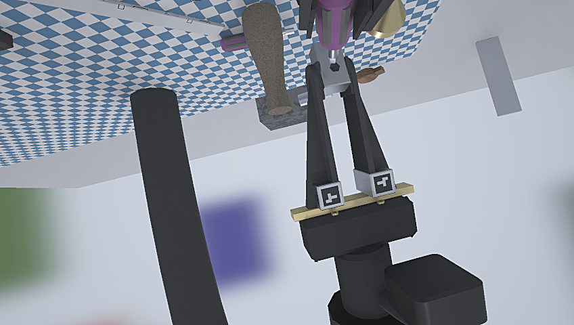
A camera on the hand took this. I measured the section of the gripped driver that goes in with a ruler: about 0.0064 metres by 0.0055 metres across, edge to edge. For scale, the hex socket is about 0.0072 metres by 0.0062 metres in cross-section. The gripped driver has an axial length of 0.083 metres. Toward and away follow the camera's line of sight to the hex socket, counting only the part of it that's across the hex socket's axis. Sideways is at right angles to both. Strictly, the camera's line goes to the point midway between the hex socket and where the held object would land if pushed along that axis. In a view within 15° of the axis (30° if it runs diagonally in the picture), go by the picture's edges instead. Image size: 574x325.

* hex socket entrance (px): (334, 67)
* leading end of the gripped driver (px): (332, 58)
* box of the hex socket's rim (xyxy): [329, 62, 339, 71]
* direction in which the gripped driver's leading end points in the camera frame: [0.14, -0.01, 0.99]
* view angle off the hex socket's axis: 29.7°
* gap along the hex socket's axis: 12 mm
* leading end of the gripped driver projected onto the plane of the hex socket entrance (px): (328, 68)

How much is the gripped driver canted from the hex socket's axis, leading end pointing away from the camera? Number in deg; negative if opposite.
14.8

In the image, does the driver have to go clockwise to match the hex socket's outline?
No.

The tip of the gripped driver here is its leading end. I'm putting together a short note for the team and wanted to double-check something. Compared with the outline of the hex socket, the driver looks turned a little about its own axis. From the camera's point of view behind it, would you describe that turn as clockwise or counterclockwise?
Clockwise

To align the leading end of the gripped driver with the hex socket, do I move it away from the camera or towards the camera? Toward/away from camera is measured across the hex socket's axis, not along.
away

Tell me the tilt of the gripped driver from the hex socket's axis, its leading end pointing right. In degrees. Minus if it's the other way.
7.3
